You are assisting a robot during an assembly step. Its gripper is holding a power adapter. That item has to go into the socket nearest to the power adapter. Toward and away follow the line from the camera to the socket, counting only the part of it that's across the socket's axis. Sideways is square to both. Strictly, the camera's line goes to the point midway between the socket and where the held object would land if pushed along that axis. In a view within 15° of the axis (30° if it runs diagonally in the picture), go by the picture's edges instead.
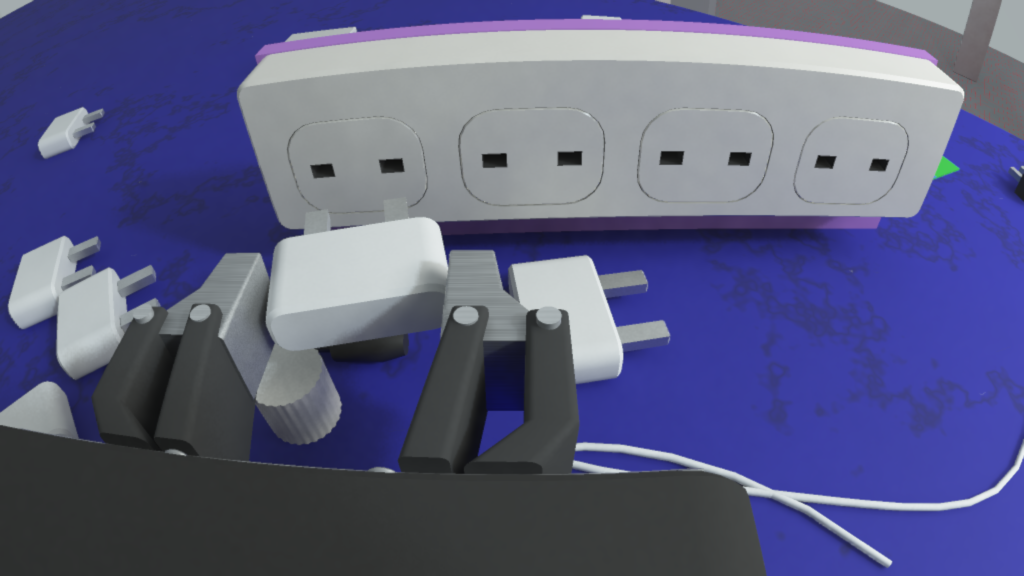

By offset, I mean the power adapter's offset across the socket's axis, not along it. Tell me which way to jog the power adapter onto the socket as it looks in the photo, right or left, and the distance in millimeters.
Left, 4.0 millimeters

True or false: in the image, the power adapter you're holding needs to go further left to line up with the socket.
True

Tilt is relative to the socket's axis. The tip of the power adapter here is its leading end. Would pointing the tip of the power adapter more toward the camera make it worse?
No

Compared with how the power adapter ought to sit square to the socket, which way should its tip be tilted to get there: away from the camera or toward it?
Toward it

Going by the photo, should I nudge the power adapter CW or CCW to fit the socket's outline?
Nudge it 2.3° CCW.

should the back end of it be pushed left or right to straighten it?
left

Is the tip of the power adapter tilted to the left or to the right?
The tip is tilted to the left.
